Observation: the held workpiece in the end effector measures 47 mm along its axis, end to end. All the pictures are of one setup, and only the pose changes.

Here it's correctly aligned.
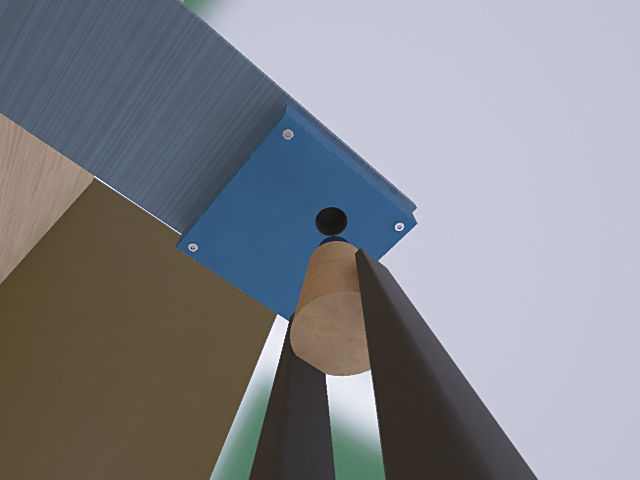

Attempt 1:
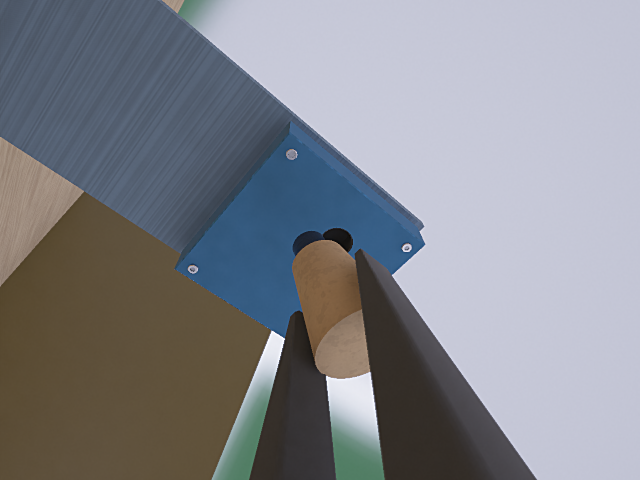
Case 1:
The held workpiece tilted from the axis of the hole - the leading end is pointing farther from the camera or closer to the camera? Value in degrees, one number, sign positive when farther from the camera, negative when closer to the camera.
-11
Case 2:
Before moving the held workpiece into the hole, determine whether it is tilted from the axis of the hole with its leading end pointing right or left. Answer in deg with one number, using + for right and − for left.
-18
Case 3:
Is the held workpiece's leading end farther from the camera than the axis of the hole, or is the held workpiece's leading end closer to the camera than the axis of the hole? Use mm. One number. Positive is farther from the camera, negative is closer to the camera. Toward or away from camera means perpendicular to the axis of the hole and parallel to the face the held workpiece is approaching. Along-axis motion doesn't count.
-8

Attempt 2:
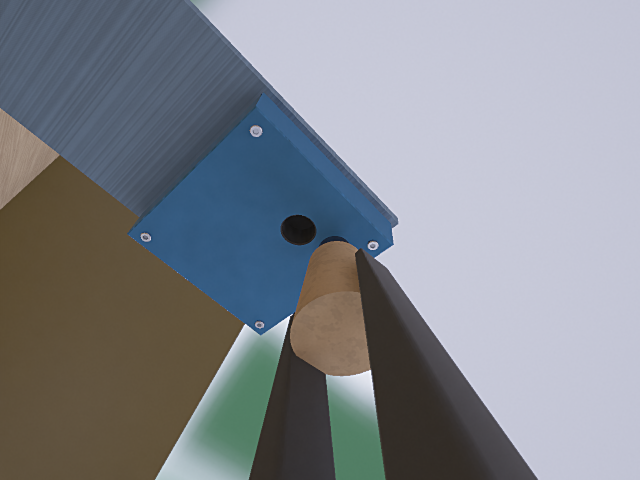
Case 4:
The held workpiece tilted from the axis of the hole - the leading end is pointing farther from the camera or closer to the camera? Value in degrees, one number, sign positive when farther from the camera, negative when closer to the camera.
6
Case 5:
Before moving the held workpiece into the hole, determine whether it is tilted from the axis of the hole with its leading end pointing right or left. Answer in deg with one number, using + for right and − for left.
-4
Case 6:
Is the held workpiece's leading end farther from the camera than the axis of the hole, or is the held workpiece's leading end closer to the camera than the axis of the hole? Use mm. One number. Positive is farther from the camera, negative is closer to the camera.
3

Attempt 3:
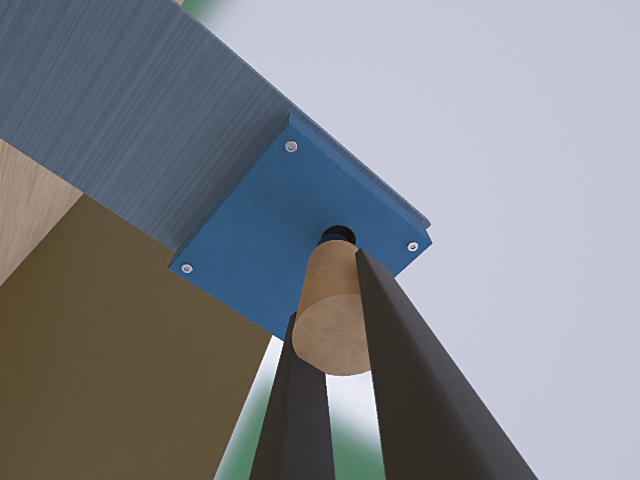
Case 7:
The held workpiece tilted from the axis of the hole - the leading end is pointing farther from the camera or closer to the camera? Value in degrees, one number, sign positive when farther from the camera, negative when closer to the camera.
-2
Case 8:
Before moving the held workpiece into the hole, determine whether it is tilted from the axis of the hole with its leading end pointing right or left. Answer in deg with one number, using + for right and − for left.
-1
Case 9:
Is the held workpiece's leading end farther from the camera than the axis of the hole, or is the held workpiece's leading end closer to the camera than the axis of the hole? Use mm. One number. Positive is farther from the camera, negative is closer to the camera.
0

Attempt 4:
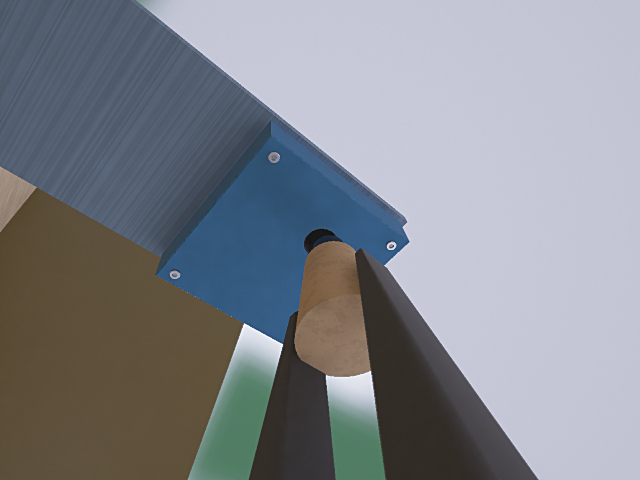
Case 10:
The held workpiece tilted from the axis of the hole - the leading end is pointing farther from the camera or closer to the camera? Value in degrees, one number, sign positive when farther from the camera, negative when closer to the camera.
2
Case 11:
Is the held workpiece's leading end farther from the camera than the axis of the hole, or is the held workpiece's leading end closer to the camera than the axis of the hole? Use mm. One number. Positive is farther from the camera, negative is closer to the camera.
-4

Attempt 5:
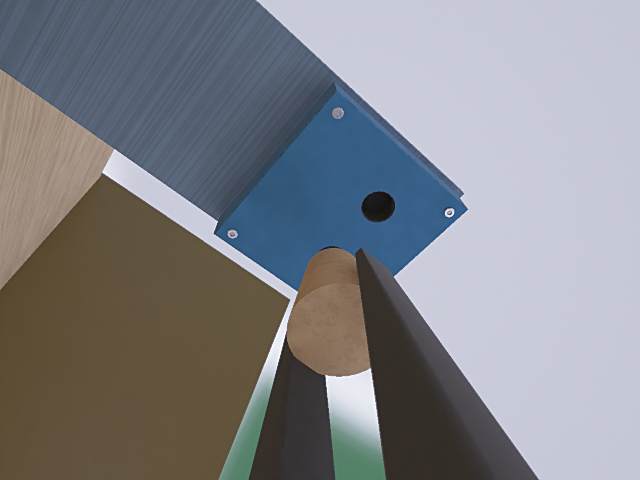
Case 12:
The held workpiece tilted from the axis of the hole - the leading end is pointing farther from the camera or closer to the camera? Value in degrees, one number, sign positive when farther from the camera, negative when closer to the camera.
7
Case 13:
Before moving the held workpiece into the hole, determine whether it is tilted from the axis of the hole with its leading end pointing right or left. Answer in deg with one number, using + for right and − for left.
-2
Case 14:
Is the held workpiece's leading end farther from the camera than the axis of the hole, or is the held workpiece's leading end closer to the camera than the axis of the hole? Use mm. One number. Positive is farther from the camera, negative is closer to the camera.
9

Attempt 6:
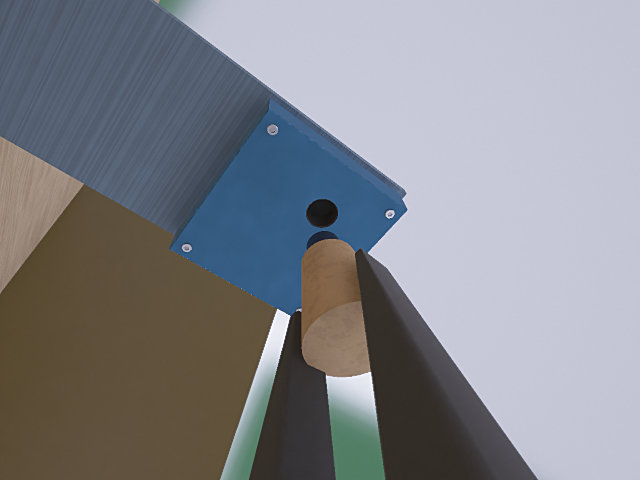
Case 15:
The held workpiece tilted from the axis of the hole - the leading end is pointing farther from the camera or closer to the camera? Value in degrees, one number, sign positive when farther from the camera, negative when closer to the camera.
-5
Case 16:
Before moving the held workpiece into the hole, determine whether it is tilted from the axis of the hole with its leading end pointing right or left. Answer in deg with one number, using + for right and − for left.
-6
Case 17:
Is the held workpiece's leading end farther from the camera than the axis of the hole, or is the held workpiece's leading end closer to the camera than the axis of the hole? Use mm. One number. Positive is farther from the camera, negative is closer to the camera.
-1
